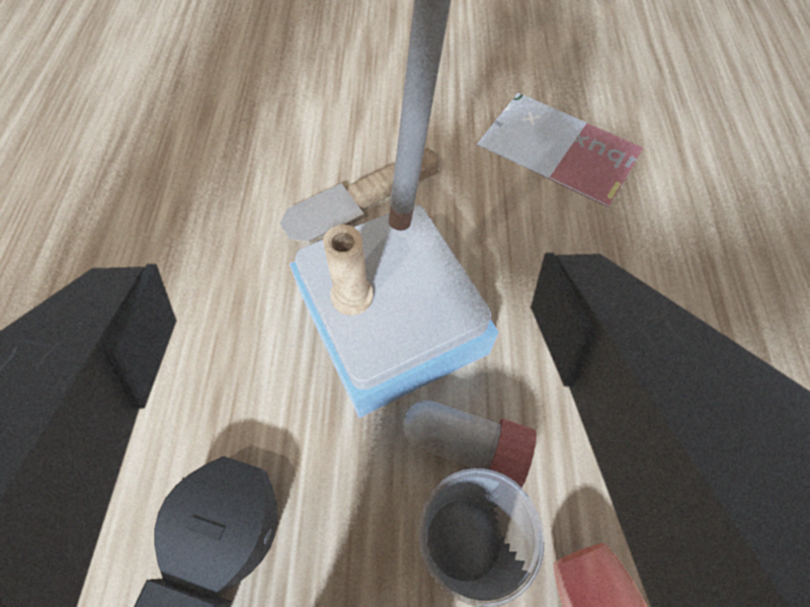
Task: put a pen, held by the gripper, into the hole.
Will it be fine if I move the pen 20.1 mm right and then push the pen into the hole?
Not yet. That move goes the wrong way. Tilt the pen's rear end 5° left, pivoting on its leading end. Move the pen 20.1 mm left. Then slide it straight in.
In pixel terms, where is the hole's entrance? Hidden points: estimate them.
[342, 240]
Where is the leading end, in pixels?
[399, 223]
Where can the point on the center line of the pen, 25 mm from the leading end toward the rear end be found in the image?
[407, 171]
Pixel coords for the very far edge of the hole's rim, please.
[342, 231]
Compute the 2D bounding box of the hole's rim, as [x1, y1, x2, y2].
[330, 230, 354, 250]
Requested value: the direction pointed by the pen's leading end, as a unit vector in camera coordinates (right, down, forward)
[-0.10, 0.50, 0.86]
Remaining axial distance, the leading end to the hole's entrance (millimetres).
7.4 mm
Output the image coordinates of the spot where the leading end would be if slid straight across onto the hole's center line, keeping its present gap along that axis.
[340, 228]
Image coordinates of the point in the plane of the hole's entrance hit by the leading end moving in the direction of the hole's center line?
[399, 235]
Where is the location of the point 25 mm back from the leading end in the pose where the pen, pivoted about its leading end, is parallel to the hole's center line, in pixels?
[399, 173]
